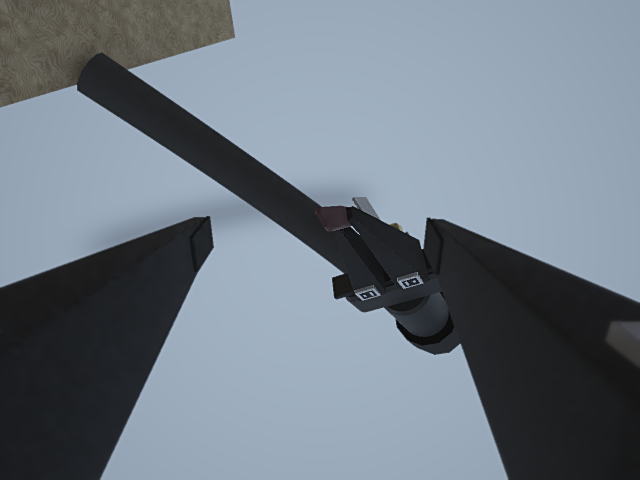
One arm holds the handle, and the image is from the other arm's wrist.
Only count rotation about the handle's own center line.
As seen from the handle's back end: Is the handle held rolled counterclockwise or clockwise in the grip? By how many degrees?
13.5° clockwise
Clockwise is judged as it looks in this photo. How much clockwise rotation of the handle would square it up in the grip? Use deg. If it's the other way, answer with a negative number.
13.5
